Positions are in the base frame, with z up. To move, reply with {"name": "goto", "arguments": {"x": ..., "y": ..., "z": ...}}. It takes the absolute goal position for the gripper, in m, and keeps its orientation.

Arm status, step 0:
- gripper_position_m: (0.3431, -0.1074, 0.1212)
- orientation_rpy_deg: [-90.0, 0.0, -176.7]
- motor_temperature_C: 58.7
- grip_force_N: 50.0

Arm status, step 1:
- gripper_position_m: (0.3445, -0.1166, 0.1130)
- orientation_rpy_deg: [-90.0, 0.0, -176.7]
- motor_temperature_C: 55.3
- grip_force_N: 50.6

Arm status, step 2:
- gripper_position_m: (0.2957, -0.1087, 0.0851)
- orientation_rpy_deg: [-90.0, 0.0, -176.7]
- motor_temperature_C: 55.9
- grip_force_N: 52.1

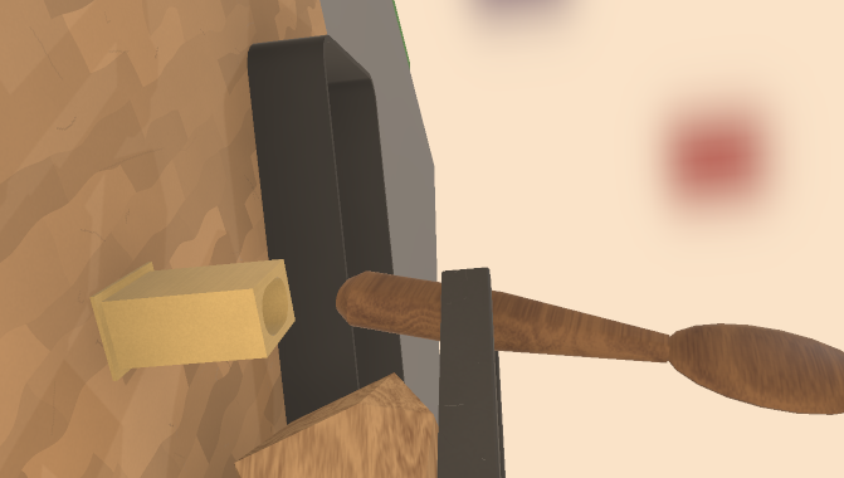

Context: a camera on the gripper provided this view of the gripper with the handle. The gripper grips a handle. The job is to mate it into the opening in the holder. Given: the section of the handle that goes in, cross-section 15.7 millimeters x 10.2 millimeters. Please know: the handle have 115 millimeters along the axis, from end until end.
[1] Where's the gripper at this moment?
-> (0.2957, -0.1087, 0.0851)

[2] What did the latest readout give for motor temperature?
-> 55.9 C

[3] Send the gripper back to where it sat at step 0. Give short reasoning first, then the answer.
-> Now at (0.2957, -0.1087, 0.0851)
Move by (0.0474, 0.0013, 0.0361)
x: 0.2957 + 0.0474 = 0.3431
y: -0.1087 + 0.0013 = -0.1074
z: 0.0851 + 0.0361 = 0.1212
So: {"name": "goto", "arguments": {"x": 0.3431, "y": -0.1074, "z": 0.1212}}
